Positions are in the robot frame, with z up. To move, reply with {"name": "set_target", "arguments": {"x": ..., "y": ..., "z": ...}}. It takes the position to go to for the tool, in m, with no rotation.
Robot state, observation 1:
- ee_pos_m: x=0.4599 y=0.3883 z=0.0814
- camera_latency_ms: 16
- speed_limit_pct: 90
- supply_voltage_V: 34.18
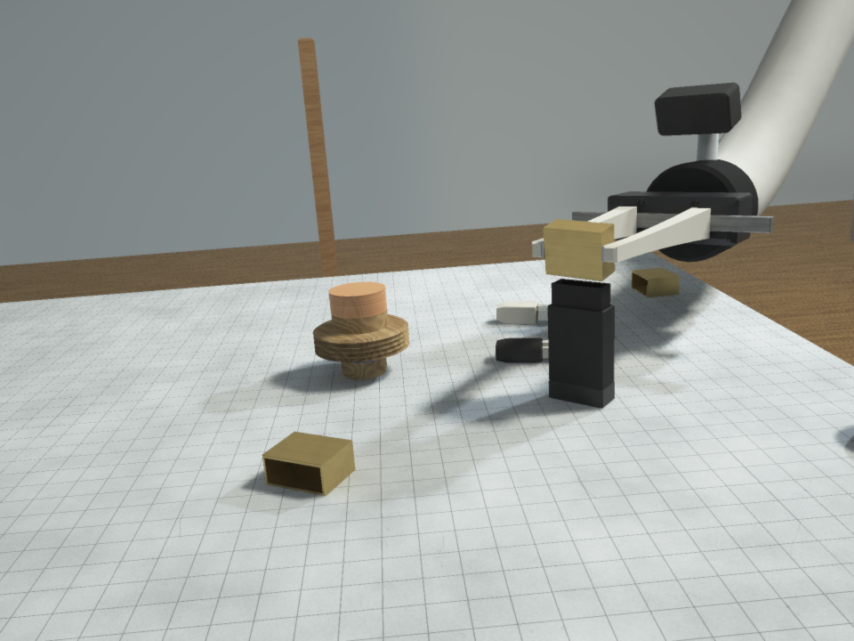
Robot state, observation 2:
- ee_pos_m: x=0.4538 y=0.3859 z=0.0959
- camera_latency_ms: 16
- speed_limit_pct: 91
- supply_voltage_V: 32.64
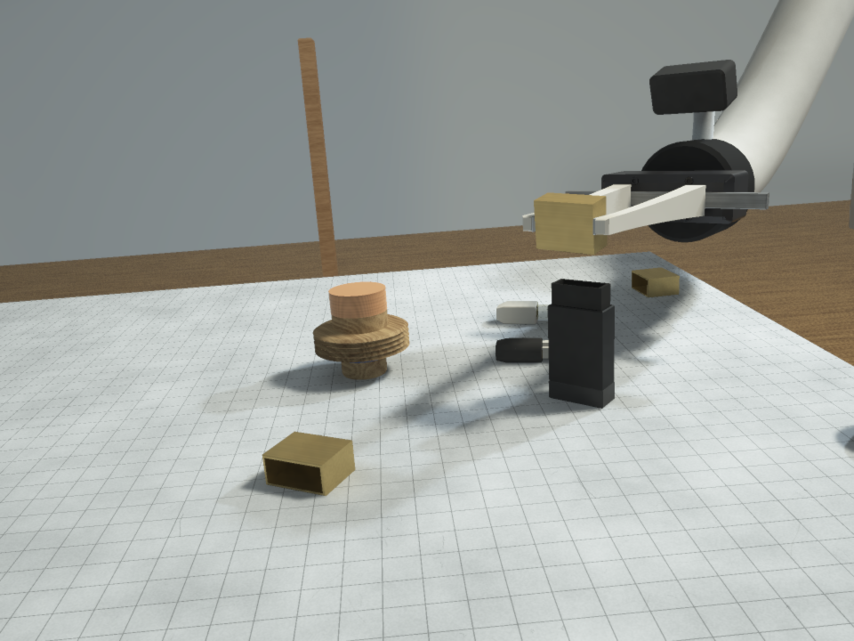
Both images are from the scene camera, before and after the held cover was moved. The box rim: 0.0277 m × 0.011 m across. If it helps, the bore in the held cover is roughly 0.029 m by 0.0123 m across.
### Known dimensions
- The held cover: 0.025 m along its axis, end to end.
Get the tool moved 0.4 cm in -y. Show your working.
Now at x=0.4538 y=0.3859 z=0.0959
Move by x=0.0000 y=-0.0040 z=0.0000
x: 0.4538 + 0.0000 = 0.4538
y: 0.3859 - 0.0040 = 0.3819
z: 0.0959 + 0.0000 = 0.0959
Final answer: {"name": "set_target", "arguments": {"x": 0.4538, "y": 0.3819, "z": 0.0959}}
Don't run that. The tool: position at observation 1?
x=0.4599 y=0.3883 z=0.0814
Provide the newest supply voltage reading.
32.64 V
